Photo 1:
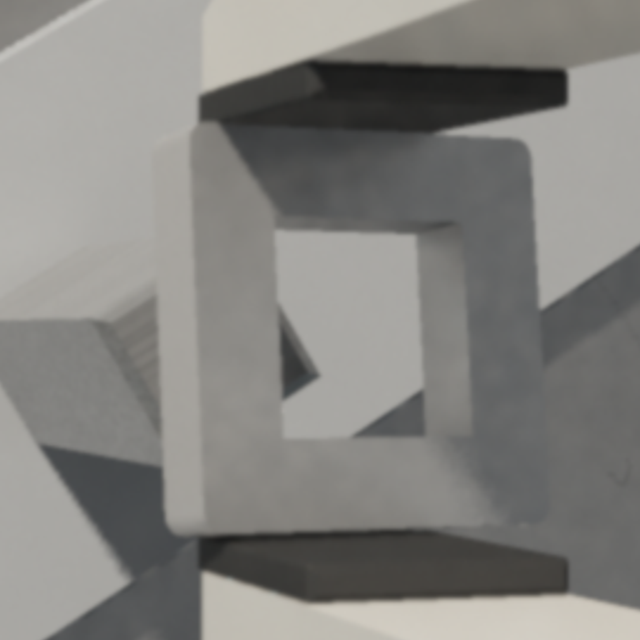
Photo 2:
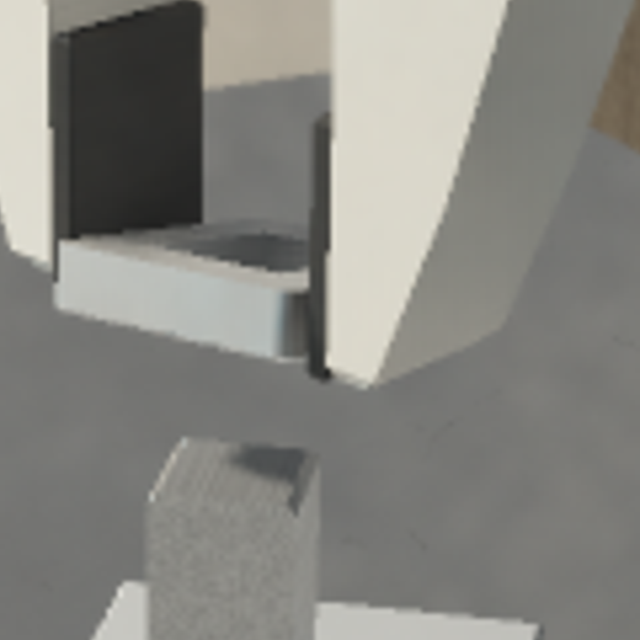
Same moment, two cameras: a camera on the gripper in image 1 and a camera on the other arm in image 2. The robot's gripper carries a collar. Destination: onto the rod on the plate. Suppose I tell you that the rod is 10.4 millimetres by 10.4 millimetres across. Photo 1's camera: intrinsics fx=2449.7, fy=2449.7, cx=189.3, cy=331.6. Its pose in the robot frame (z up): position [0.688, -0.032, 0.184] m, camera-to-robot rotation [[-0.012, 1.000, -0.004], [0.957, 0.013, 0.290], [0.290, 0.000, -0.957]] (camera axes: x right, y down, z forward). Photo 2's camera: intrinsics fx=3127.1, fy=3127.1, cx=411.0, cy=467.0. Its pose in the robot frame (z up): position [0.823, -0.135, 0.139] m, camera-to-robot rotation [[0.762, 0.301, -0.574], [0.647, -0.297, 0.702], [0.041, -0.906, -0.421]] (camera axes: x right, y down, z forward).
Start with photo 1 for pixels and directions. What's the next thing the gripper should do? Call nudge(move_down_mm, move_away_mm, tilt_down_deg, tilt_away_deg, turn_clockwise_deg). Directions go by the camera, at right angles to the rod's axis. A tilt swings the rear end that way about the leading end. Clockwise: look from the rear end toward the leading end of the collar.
nudge(0.7, -3.7, 6, -10, -31)
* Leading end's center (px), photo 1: (330, 337)
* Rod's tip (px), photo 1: (210, 347)
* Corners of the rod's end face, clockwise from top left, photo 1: (110, 322), (234, 244), (308, 372), (186, 451)
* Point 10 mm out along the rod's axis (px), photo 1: (265, 348)
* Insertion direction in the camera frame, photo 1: [-0.29, 0.00, 0.96]
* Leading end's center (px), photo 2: (267, 319)
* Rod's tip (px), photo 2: (235, 469)
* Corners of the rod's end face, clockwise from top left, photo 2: (186, 438), (308, 450), (286, 502), (160, 489)
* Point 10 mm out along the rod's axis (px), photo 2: (238, 337)
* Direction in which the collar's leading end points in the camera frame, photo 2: [-0.07, 0.97, 0.23]
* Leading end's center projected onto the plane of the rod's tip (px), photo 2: (264, 450)
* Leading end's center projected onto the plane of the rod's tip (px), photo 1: (271, 336)
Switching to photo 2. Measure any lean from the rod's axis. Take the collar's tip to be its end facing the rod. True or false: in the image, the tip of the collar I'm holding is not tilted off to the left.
False
